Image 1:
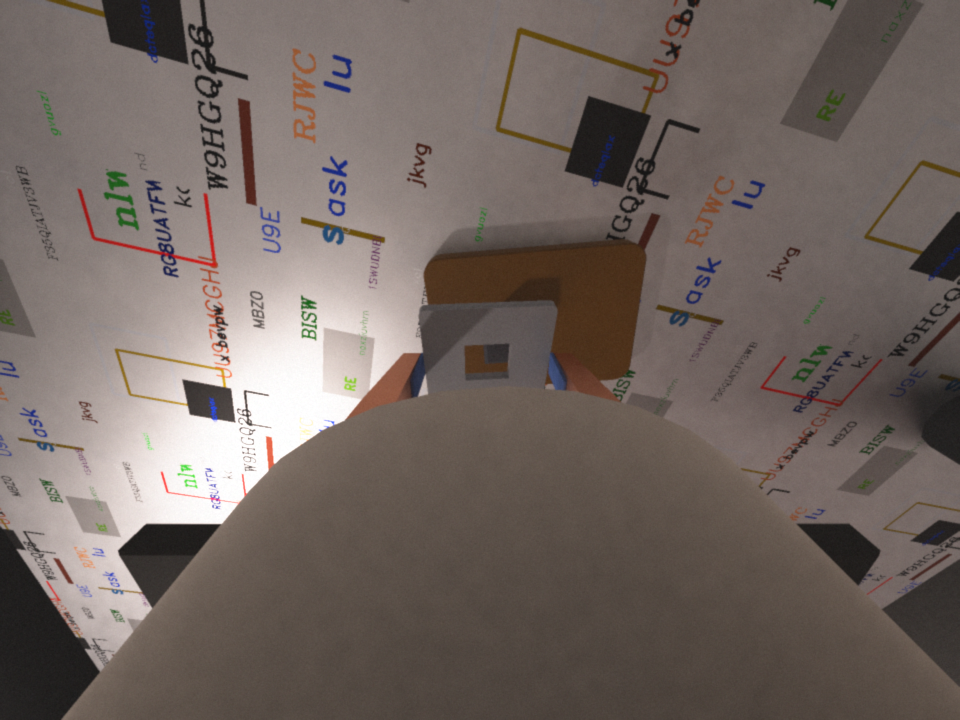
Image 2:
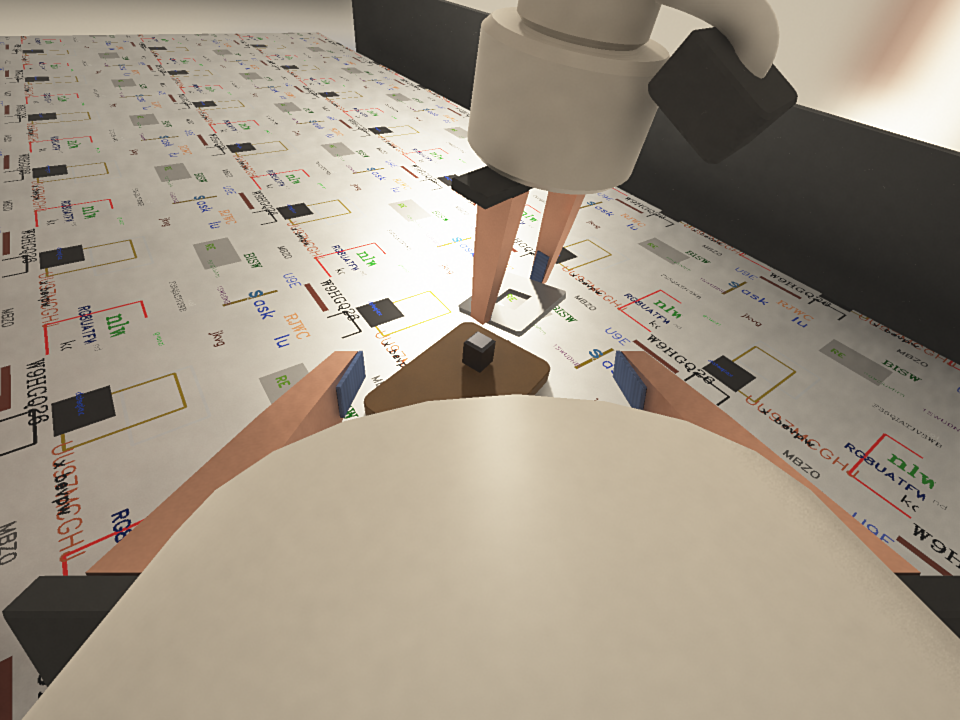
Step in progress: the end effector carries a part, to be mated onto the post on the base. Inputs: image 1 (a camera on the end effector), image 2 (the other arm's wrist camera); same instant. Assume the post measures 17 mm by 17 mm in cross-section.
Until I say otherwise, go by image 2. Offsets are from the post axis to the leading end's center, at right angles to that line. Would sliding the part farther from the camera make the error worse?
No

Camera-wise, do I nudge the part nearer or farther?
farther

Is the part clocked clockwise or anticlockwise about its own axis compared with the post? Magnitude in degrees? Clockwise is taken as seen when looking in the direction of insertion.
5° clockwise

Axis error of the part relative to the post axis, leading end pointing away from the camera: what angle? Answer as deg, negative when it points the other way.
-2

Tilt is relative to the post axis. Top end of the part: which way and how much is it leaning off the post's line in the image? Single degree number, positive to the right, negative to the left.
-11°
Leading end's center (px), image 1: (486, 355)
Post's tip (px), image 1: (499, 351)
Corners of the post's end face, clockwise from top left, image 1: (486, 341), (510, 339), (511, 360), (488, 362)
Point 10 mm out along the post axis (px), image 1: (500, 360)
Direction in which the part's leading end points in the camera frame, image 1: [-0.09, -0.63, 0.77]
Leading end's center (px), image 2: (512, 304)
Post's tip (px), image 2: (480, 339)
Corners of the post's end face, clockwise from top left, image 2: (467, 340), (478, 331), (492, 339), (481, 348)
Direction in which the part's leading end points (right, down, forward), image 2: [0.11, 0.75, 0.65]
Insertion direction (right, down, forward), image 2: [-0.09, 0.72, 0.69]
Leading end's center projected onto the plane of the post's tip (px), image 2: (505, 346)
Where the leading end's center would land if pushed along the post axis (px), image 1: (485, 321)
